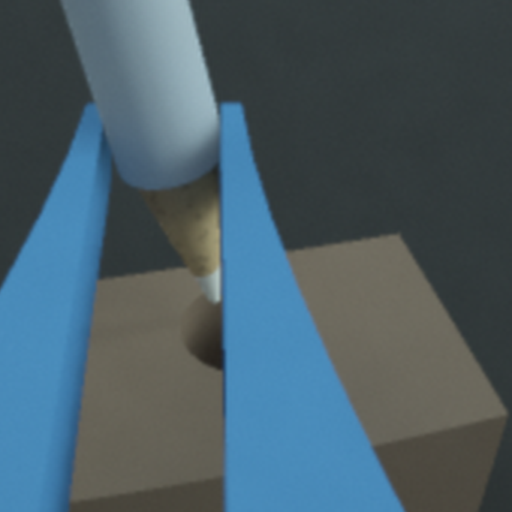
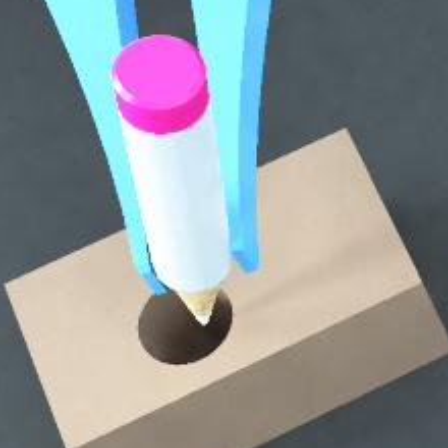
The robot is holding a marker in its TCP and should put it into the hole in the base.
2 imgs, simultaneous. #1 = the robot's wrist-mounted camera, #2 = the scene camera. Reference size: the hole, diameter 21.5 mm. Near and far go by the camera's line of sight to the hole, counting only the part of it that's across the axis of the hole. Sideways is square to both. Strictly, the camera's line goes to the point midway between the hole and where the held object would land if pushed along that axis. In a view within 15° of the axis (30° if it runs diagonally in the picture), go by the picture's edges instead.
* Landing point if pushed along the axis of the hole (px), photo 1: [214, 314]
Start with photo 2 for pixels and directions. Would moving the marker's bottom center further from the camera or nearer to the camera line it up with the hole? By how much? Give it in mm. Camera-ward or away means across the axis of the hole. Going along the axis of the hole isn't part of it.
4.9 mm further
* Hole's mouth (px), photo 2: [185, 321]
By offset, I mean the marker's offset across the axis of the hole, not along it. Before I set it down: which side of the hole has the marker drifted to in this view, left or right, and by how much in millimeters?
Right, 3.2 millimeters
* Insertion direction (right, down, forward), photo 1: [0.00, 0.84, 0.55]
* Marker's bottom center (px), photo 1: [214, 299]
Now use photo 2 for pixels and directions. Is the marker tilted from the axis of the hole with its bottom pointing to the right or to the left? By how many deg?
12 degrees left
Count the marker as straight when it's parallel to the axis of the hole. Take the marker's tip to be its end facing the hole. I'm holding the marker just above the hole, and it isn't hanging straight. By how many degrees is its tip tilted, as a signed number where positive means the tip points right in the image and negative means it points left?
-12°
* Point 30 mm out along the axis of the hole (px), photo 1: [250, 175]
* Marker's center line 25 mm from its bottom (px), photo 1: [177, 177]
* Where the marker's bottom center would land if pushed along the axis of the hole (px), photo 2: [209, 327]
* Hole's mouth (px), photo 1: [245, 327]
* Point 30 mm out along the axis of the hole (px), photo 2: [139, 263]
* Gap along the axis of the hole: 3.4 mm
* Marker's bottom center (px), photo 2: [204, 321]
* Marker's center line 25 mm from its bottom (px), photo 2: [194, 267]
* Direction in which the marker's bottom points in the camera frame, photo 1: [0.22, 0.81, 0.54]
